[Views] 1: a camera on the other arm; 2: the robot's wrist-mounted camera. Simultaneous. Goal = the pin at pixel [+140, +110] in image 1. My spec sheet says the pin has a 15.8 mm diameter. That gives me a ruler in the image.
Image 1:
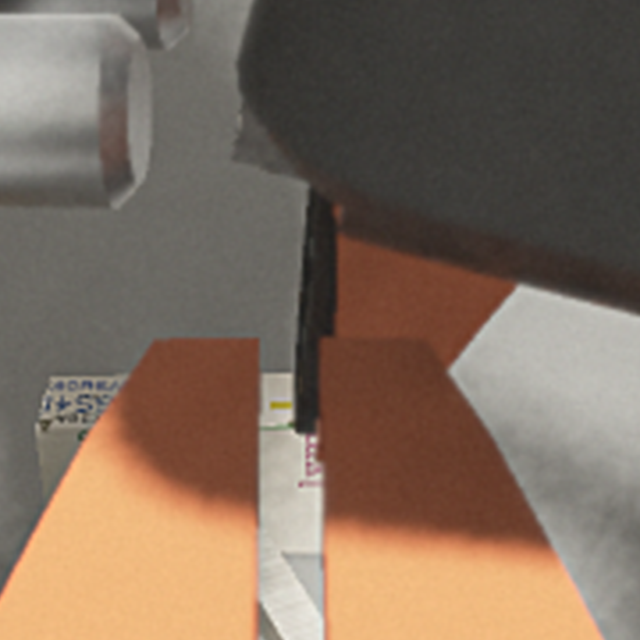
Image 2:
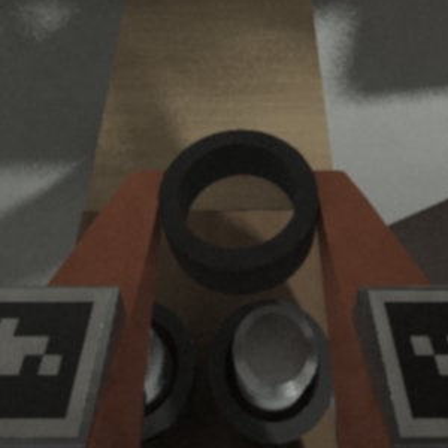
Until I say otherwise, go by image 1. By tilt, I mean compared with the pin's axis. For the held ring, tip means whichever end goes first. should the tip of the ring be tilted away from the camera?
yes
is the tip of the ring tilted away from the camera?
no
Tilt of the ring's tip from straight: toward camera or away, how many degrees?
Toward, 6°
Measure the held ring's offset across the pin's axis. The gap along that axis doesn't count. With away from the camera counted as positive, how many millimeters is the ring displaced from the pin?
14.7 mm
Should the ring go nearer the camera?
Yes
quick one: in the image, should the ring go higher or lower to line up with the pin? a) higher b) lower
a
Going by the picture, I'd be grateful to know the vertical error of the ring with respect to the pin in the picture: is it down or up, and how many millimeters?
Down, 13.7 mm
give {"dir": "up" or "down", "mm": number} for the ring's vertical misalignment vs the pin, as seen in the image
{"dir": "down", "mm": 13.7}
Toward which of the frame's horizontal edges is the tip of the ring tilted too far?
Toward the top edge
